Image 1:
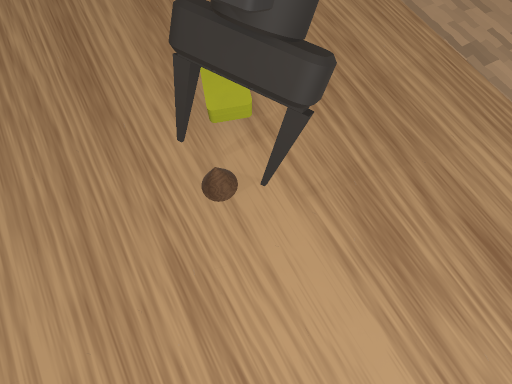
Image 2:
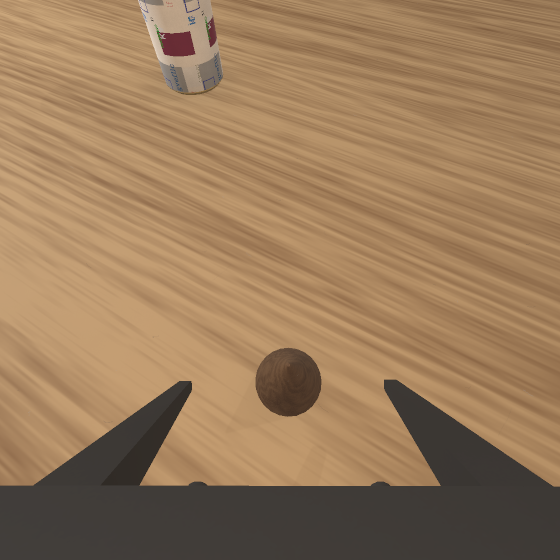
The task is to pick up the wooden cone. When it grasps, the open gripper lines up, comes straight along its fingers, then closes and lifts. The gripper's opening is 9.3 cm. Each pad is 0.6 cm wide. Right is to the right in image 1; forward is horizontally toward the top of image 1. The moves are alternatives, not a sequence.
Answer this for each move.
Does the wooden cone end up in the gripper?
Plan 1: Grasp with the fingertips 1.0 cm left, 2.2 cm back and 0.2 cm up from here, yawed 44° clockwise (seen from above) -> No.
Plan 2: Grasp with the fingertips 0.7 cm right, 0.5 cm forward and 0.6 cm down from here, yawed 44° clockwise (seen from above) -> No.
